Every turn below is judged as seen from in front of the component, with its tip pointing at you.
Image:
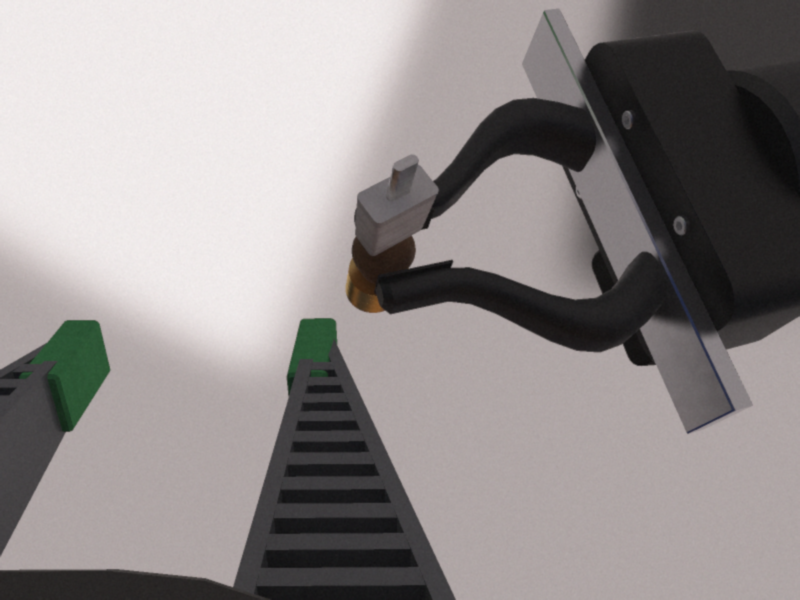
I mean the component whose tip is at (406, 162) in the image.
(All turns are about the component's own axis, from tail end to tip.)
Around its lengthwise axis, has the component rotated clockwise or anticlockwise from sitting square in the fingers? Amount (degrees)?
Anticlockwise, 18 deg

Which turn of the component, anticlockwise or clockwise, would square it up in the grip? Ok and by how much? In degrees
Clockwise, 18 deg
